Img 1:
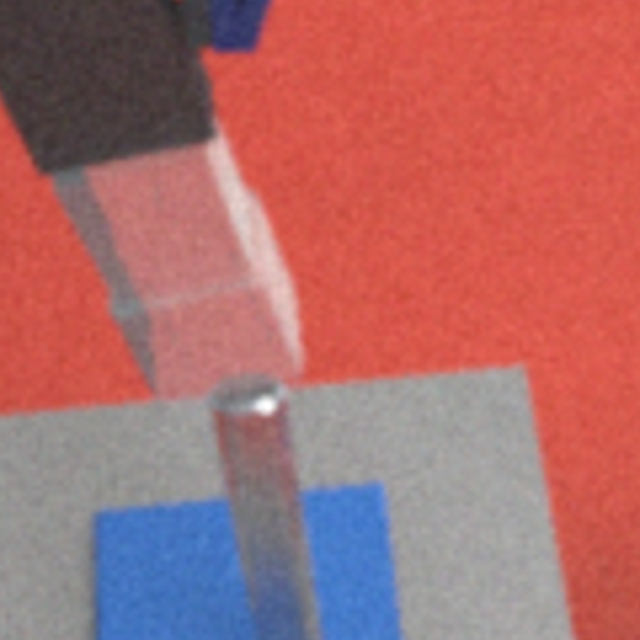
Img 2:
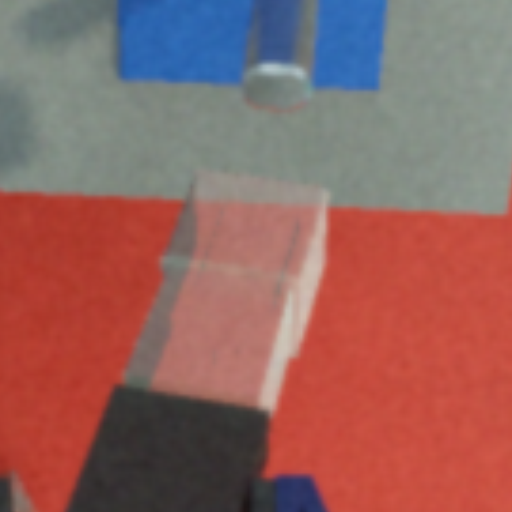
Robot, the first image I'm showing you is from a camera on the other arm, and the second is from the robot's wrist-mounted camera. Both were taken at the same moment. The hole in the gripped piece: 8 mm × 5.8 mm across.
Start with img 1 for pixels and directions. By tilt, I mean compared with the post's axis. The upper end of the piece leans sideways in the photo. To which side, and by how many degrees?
Left, 10°

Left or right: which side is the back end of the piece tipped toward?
Left

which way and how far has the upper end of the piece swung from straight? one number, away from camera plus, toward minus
-7°

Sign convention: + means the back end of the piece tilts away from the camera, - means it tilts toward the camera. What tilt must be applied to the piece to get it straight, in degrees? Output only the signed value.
+7

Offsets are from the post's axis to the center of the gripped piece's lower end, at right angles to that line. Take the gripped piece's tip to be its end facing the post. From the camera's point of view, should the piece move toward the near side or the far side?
Toward the far side.

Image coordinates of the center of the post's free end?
[246, 388]

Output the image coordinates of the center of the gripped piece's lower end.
[226, 347]

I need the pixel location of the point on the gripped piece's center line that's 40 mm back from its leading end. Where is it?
[76, 19]

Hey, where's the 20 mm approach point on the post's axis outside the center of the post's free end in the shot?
[218, 228]

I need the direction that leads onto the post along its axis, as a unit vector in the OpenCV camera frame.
[-0.02, 0.60, 0.80]

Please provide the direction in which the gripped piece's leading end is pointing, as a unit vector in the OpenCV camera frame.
[0.11, 0.47, 0.88]

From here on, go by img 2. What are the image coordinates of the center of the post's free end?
[275, 90]

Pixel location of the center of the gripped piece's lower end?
[261, 218]

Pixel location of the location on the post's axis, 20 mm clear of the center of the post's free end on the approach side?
[264, 195]

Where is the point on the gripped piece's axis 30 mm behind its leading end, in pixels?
[187, 434]

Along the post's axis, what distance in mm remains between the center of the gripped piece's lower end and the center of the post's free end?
12.6 mm

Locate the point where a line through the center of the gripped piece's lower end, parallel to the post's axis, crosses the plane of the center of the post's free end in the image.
[267, 153]

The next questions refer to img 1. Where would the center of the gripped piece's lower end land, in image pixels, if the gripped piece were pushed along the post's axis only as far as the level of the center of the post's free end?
[244, 444]
